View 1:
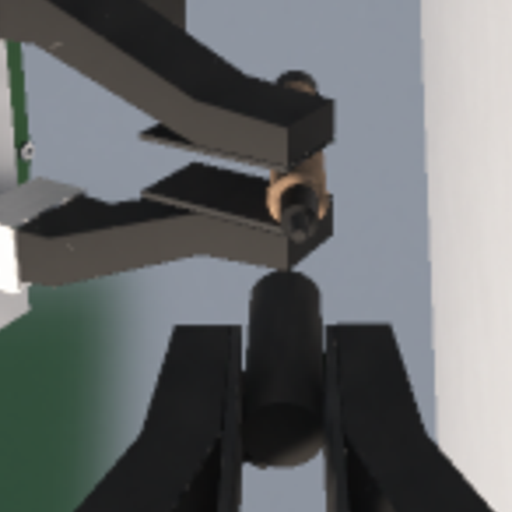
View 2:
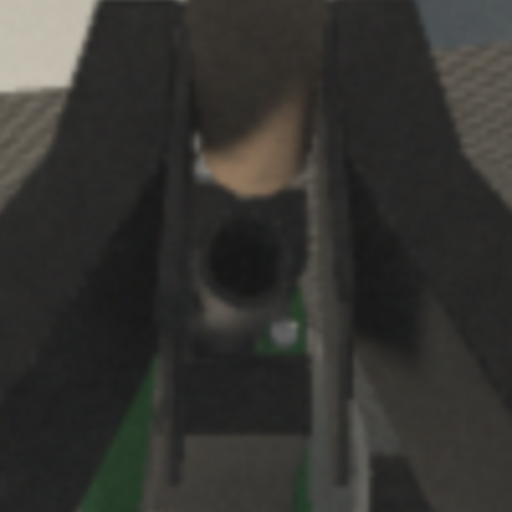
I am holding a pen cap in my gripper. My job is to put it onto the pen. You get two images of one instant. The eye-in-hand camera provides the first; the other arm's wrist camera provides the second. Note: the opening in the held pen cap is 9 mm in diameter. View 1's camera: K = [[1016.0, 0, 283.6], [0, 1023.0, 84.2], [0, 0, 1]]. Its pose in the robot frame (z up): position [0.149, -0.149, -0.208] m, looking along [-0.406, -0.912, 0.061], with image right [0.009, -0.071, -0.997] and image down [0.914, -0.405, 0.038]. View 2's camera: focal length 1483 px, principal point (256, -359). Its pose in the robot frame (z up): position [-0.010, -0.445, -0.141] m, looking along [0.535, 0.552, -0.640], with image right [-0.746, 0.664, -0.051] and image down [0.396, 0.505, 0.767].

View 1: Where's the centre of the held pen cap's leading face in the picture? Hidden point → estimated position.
(285, 298)

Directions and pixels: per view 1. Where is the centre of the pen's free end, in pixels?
(299, 236)

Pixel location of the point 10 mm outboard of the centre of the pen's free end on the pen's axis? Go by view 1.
(300, 262)

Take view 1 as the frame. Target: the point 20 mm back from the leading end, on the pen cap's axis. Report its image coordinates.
(283, 383)

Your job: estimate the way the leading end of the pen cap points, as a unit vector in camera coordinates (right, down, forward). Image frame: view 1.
[0.02, -0.42, 0.91]

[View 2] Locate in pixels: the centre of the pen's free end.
(255, 183)

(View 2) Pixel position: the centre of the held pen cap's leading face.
(246, 257)

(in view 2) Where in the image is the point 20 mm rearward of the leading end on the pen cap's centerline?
(227, 302)

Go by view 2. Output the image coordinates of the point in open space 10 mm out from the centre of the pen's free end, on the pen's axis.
(255, 210)

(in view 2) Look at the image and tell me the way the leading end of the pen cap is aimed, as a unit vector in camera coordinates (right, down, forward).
[0.12, -0.61, -0.78]

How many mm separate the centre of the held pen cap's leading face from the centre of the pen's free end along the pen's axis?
20 mm

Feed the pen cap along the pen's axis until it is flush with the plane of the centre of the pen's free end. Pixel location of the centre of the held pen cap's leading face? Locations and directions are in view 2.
(245, 206)

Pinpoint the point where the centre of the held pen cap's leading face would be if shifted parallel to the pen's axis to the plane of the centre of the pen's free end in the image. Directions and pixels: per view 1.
(285, 242)

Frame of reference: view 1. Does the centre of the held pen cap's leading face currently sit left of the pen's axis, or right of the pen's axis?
left

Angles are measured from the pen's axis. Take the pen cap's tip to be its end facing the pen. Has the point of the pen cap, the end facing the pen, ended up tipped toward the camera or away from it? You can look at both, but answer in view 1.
Toward the camera

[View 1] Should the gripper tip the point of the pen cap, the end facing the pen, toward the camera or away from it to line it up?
Away from it

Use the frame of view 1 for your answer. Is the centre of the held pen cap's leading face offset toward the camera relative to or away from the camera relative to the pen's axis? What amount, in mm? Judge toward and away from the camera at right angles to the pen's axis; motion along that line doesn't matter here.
1 mm away

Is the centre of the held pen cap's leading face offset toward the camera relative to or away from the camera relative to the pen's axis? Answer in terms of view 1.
away

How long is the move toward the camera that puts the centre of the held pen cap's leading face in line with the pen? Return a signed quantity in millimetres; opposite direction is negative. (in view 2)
-2

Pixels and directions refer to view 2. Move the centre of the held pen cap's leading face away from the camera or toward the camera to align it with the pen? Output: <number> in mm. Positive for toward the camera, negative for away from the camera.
-2
